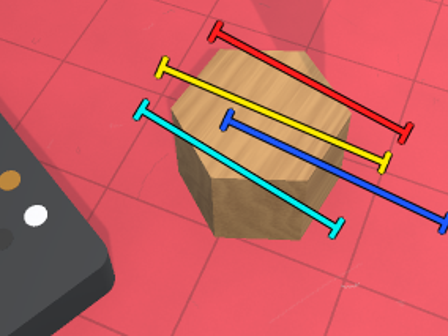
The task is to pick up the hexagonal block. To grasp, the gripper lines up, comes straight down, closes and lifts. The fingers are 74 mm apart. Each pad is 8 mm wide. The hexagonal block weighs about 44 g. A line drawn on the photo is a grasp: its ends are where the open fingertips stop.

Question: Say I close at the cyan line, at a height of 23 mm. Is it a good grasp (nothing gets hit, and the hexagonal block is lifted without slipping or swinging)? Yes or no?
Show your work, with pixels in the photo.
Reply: Open fingertips: (141, 109) and (336, 228)
Way in: clear.
The fingers overlap it by 15 mm from their tips.
Width at the pads: 47 mm
Once gripped, the pads press on it head-on.
Weight: about 44 g
Center of mass: (259, 144), 13 mm horizontally from the middle of where it's gripped
The pads can hold that.
Answer: Yes
